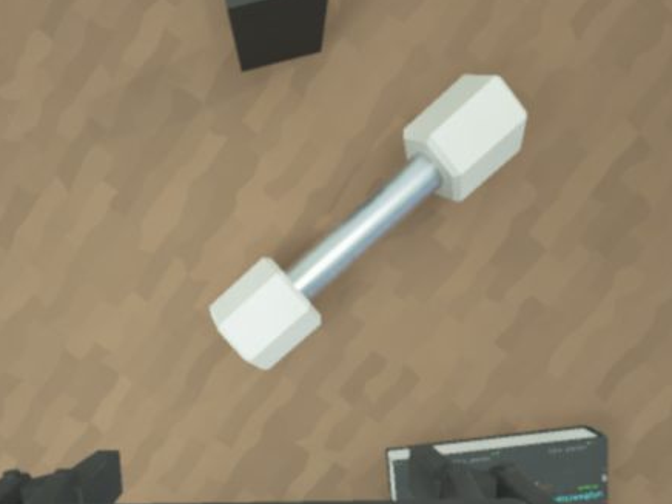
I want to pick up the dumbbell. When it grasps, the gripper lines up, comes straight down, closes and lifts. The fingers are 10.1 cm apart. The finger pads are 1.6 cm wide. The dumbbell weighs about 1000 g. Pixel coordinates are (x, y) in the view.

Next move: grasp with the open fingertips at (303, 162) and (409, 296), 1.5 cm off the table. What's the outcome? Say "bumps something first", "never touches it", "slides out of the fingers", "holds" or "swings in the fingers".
holds
